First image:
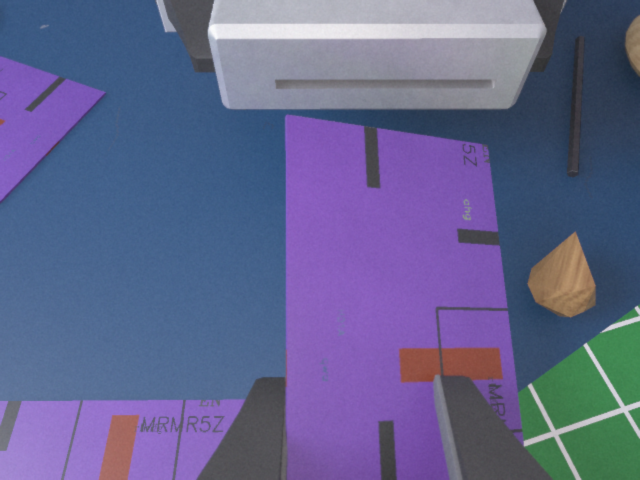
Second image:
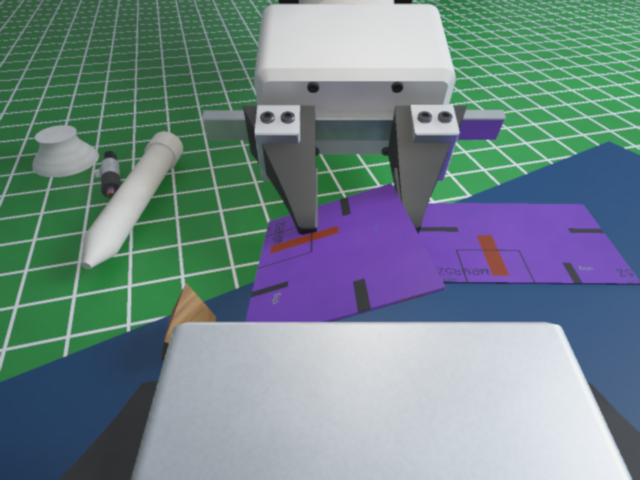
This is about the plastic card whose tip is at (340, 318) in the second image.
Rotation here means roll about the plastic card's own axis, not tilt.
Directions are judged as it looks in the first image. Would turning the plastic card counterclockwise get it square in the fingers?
Yes
